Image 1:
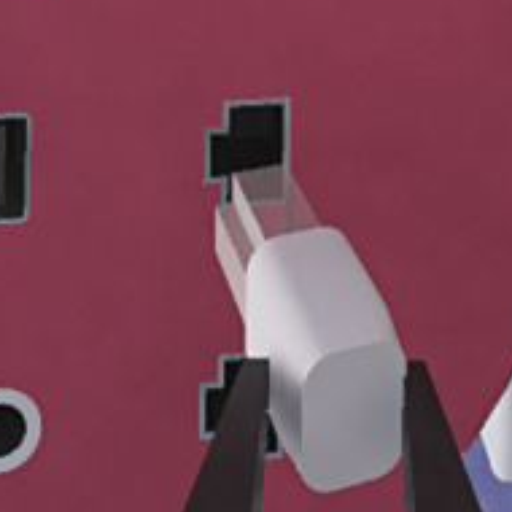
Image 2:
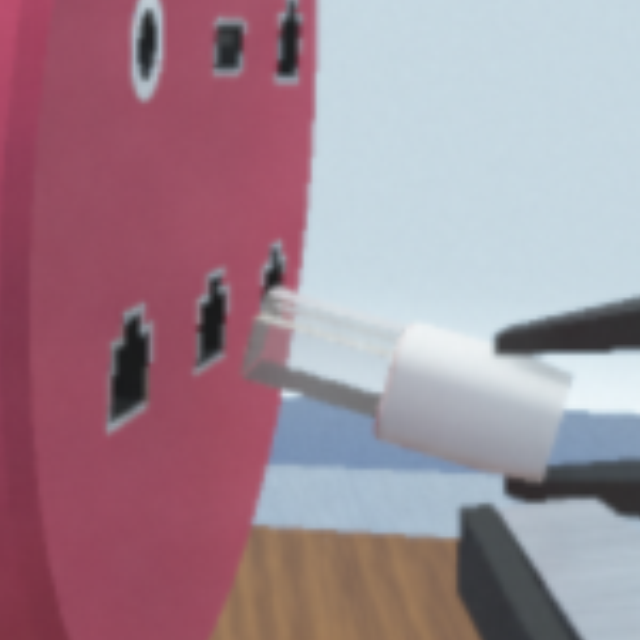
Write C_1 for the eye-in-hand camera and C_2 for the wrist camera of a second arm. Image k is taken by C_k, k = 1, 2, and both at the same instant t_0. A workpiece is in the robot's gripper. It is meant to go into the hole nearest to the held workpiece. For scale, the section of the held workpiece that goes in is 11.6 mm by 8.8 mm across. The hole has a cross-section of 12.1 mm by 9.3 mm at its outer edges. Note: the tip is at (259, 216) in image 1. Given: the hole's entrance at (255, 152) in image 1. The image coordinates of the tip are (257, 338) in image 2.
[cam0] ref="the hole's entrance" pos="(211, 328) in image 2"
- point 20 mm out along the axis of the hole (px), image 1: (270, 252)
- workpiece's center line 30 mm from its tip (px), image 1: (344, 394)
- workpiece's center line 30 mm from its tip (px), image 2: (532, 419)
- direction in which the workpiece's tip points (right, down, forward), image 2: [-0.93, -0.29, 0.25]
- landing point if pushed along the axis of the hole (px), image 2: (202, 333)
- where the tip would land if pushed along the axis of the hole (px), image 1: (254, 186)
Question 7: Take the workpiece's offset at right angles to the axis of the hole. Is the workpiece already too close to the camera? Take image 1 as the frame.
No
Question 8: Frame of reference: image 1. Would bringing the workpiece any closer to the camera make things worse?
No
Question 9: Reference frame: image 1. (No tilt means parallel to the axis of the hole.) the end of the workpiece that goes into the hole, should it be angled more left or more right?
right
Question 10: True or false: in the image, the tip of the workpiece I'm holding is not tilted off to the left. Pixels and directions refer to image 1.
False
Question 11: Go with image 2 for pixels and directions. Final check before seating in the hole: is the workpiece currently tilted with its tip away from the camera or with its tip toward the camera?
It is tilted with its tip 2° toward the camera.
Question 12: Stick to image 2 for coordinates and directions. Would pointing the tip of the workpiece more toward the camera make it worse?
Yes
